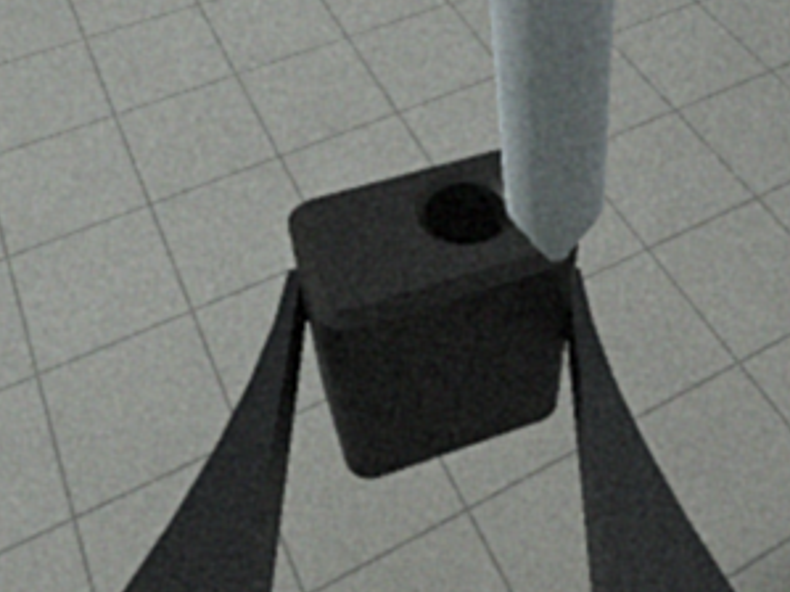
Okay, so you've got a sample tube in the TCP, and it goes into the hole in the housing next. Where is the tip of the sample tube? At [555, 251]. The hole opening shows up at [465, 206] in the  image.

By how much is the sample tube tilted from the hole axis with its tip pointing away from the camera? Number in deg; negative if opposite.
4
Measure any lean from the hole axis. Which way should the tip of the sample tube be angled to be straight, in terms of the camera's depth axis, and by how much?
Toward the camera, 4°
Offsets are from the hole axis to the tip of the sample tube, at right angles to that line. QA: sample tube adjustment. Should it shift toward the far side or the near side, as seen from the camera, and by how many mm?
Far side, 15.2 mm
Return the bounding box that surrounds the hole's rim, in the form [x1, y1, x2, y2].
[423, 176, 507, 239]
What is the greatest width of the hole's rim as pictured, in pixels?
85 px
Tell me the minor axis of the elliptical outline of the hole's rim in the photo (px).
62 px
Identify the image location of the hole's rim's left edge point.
[423, 204]
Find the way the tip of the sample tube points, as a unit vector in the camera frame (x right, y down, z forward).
[0.09, 0.66, 0.74]
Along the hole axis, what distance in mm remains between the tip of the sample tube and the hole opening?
8.8 mm
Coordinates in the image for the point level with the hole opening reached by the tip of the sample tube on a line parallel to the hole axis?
[551, 292]
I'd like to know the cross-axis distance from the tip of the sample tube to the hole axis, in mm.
20.0 mm
